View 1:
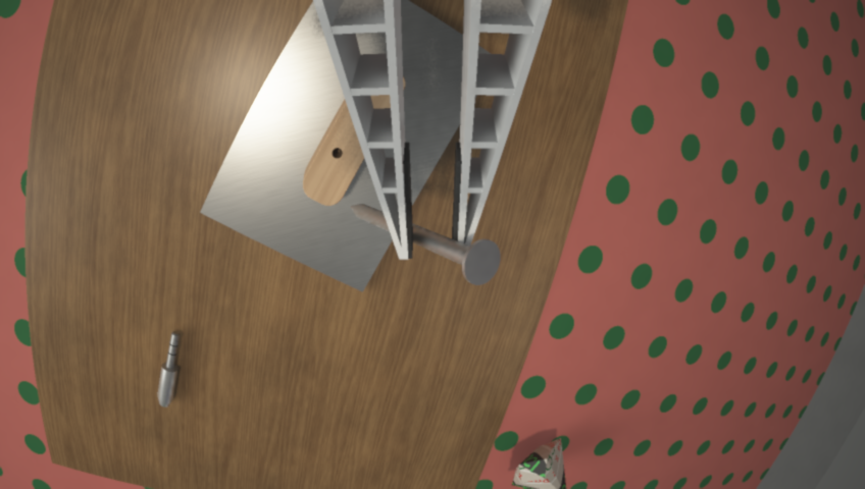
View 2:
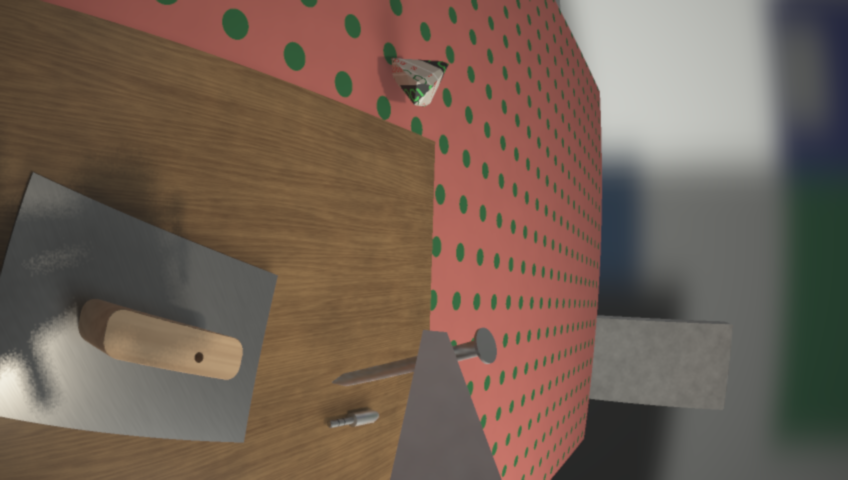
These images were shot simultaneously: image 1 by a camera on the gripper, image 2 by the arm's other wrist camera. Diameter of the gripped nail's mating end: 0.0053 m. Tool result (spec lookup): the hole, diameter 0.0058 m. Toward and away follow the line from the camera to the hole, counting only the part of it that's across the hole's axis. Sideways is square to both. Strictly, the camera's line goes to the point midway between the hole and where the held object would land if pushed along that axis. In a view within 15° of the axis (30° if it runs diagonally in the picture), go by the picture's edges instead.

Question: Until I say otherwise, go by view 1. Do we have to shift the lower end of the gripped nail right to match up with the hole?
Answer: no
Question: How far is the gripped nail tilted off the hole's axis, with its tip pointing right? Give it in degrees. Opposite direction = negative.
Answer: -21.1
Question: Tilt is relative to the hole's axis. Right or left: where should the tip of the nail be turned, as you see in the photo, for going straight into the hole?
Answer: right
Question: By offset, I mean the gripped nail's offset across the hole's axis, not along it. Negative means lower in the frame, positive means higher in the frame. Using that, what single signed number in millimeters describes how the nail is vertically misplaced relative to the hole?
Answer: -11.3 mm
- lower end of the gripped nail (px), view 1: (351, 206)
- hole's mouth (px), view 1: (337, 153)
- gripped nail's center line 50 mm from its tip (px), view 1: (427, 239)
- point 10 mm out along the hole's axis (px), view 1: (337, 155)
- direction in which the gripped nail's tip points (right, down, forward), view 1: [-0.57, -0.25, 0.78]
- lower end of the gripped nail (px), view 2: (332, 382)
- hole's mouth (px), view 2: (198, 357)
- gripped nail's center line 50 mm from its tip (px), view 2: (427, 360)
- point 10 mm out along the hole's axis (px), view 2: (209, 361)
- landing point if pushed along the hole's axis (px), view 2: (215, 347)
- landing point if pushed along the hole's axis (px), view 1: (340, 173)
